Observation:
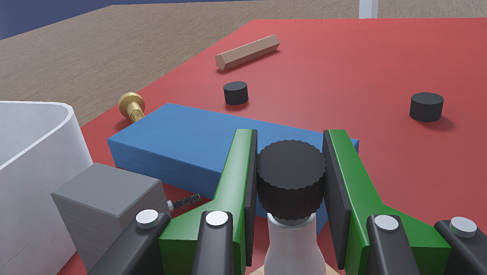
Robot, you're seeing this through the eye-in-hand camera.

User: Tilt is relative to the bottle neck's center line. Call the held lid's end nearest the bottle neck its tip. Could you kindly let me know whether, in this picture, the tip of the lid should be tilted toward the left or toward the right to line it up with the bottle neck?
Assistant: The tip should be tilted toward the right.
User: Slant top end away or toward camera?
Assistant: away
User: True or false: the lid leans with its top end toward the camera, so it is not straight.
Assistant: True
